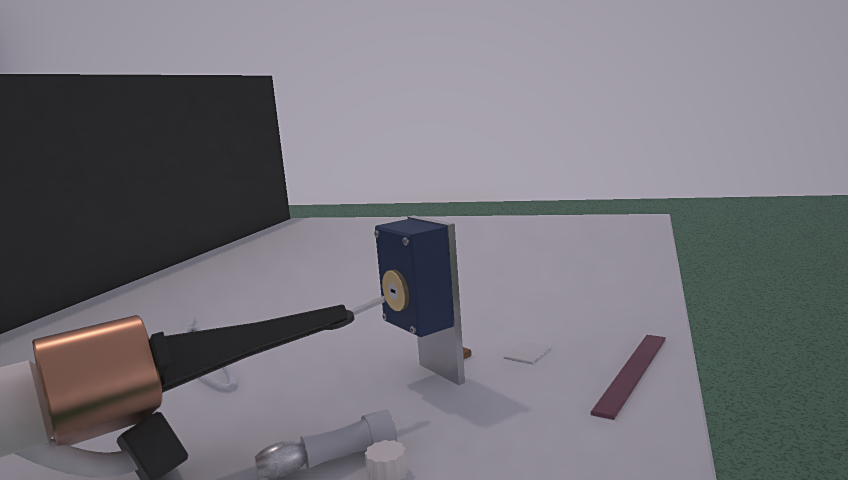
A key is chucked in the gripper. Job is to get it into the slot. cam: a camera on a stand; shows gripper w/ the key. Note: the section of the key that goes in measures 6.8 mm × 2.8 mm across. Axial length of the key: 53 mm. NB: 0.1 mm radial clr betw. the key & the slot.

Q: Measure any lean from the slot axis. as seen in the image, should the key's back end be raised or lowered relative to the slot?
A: it should be raised.

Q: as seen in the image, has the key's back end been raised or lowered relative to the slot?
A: it's been lowered.

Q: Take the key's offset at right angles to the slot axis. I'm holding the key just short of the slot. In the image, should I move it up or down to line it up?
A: up

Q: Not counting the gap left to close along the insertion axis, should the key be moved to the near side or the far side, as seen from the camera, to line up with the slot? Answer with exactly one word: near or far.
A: far
